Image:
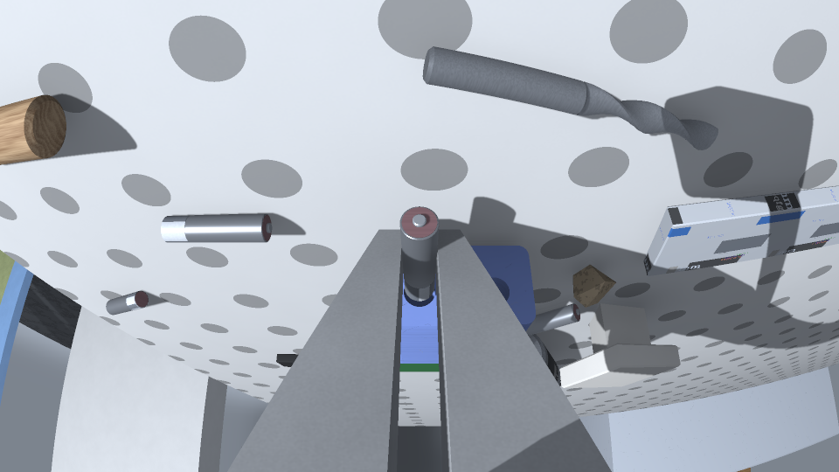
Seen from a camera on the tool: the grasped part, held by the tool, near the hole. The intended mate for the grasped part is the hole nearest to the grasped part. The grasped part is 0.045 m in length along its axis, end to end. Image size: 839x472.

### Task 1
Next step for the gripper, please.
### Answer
It's lined up and straight, so push it straight in.
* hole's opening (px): (419, 292)
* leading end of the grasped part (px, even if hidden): (419, 287)
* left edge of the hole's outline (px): (403, 292)
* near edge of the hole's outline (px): (419, 306)
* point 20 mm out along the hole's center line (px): (419, 267)
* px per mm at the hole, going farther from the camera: 2.5
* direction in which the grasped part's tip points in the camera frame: [0.00, 0.50, 0.87]
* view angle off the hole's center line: 23°
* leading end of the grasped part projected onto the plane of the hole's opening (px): (419, 292)
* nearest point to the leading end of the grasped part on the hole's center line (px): (419, 287)
